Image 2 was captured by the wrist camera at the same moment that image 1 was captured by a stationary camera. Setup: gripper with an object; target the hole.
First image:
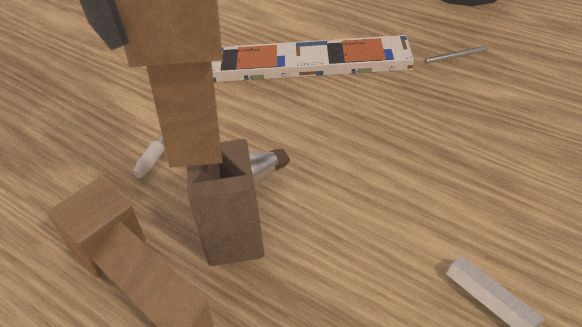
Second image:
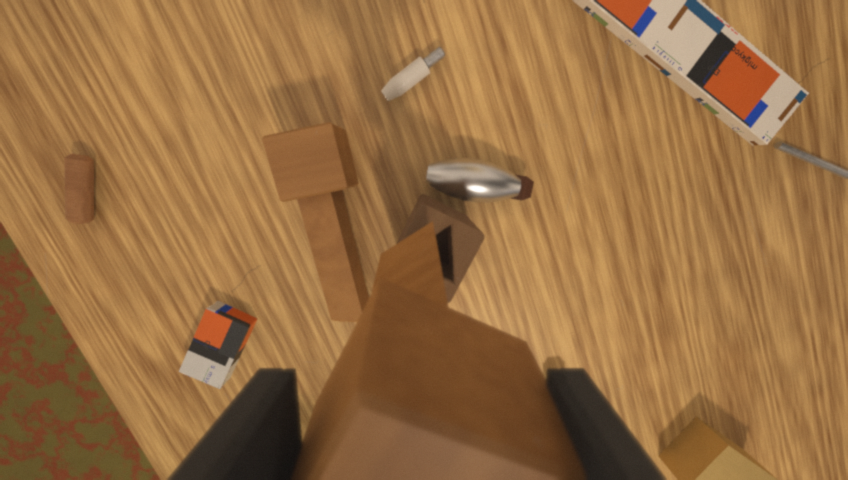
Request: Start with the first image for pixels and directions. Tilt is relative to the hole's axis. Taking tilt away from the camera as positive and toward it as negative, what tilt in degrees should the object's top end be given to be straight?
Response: +7°
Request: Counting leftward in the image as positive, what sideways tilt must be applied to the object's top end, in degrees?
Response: 3°
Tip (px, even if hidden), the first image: [195, 155]
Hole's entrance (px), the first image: [218, 167]
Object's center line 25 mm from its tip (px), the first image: [189, 116]
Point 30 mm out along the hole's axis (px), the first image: [207, 118]
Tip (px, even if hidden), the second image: [416, 250]
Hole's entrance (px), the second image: [435, 255]
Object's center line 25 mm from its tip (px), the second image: [416, 279]
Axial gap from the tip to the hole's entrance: 9 mm
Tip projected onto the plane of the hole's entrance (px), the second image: [416, 245]
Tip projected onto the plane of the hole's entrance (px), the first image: [199, 169]
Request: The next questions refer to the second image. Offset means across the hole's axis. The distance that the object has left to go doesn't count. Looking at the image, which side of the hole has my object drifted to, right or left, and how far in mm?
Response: Left, 8 mm
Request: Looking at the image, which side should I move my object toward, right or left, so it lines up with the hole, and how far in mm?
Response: Right, 8 mm
